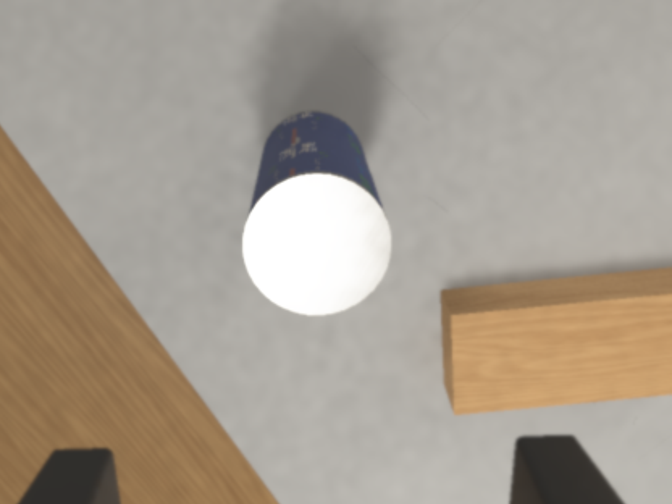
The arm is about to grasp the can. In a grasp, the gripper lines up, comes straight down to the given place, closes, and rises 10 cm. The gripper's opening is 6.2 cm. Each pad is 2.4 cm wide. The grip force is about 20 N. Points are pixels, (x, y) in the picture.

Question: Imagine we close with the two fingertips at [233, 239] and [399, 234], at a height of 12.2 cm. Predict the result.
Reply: It's held firmly, and lifts cleanly.
